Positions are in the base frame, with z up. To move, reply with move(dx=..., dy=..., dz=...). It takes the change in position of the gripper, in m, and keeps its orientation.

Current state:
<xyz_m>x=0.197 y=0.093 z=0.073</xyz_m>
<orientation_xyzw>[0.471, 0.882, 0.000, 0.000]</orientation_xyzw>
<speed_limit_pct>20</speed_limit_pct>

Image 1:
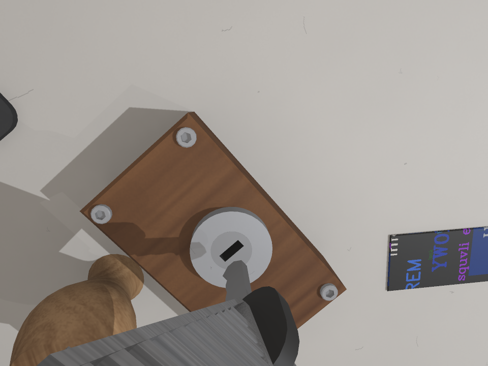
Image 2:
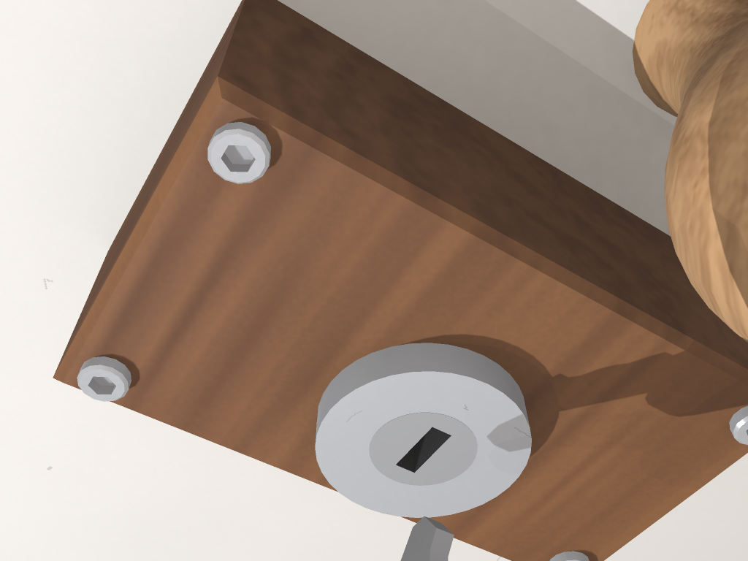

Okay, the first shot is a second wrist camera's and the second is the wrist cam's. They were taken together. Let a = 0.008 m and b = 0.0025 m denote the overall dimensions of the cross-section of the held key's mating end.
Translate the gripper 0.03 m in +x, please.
move(dx=0.030, dy=0.000, dz=0.000)
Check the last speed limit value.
20%
